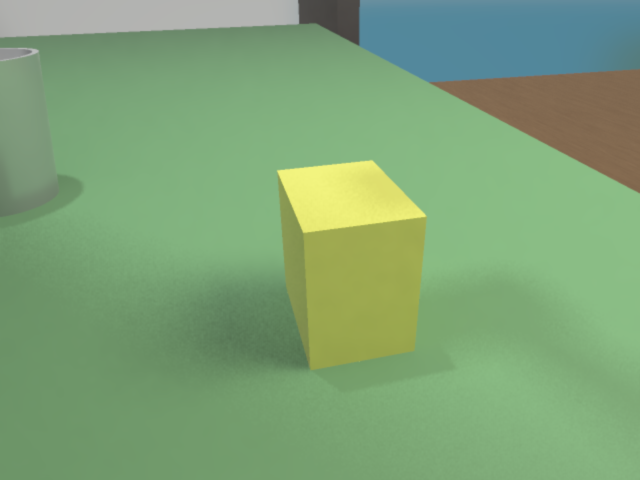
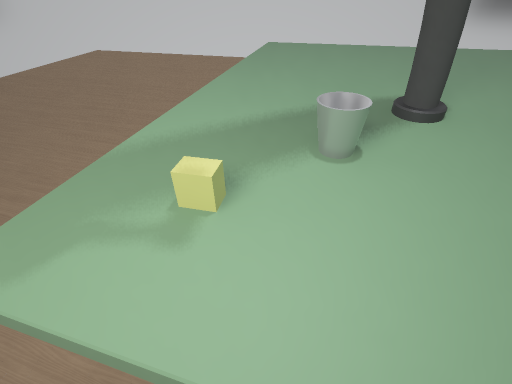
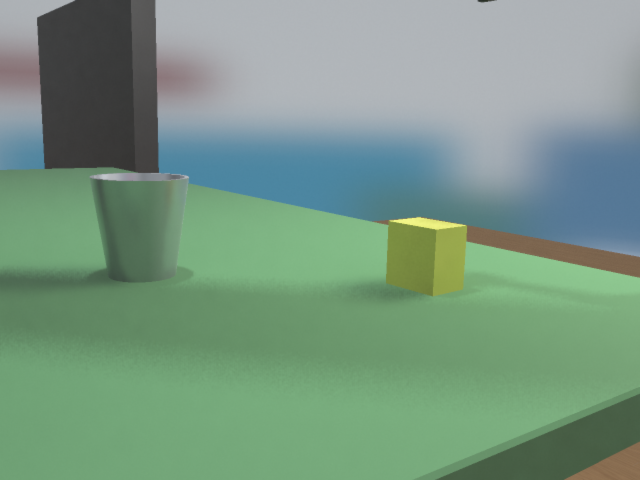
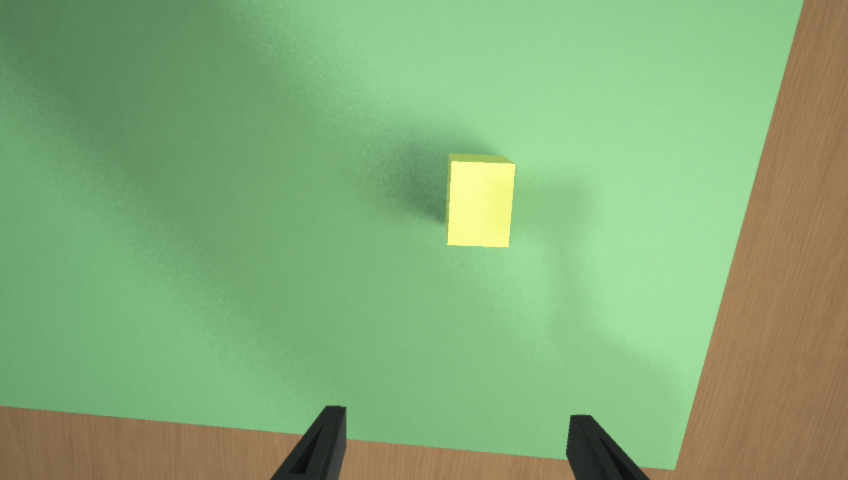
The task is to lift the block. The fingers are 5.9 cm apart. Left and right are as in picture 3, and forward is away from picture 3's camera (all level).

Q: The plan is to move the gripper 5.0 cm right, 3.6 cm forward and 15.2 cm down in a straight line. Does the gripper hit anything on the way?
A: No.
